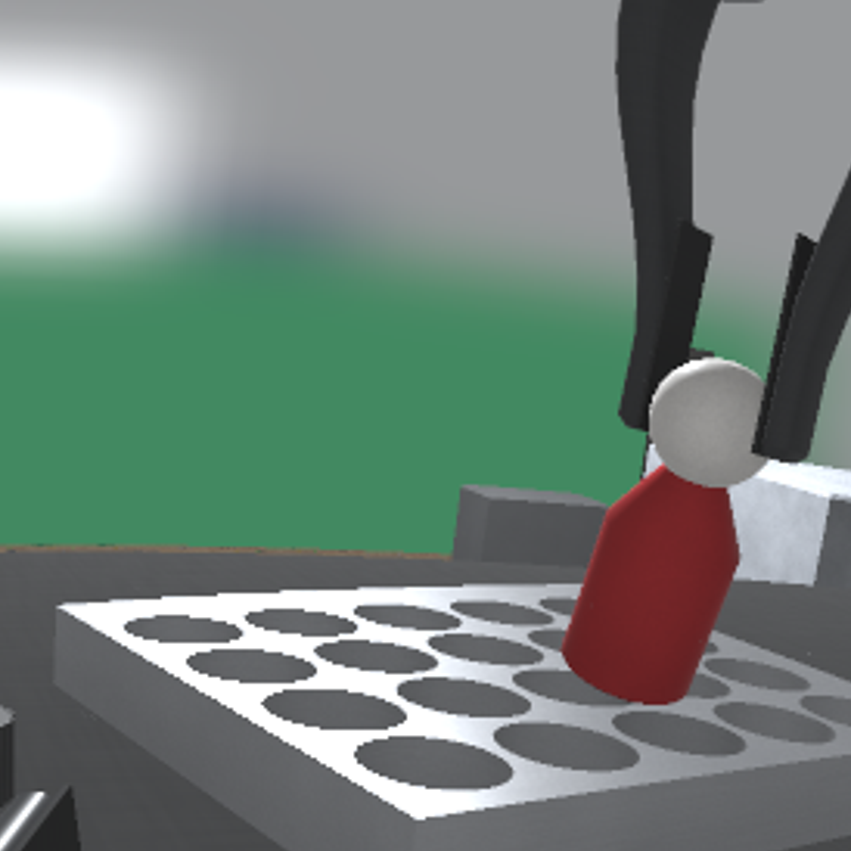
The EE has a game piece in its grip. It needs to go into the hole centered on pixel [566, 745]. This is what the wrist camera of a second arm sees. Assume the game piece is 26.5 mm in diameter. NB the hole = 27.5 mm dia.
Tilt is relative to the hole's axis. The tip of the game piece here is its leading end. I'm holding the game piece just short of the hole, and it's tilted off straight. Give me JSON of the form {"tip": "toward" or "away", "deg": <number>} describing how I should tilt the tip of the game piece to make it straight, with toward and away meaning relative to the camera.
{"tip": "toward", "deg": 13}
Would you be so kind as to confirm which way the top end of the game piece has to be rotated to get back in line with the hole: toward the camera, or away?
Away
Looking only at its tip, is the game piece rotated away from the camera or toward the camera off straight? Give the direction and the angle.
Away from the camera, 13°
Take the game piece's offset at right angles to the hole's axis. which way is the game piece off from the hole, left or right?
right
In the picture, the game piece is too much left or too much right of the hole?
Too much right
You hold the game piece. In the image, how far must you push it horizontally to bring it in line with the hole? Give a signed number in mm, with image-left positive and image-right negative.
+8.5 mm
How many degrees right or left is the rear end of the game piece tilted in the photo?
9° right.
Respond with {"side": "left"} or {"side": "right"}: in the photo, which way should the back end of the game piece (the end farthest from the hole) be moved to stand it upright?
{"side": "left"}
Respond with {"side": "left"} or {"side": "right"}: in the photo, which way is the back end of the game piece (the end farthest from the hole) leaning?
{"side": "right"}
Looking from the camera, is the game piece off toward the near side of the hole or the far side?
Far side
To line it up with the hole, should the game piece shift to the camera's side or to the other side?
the camera's side
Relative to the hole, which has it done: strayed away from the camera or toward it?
away
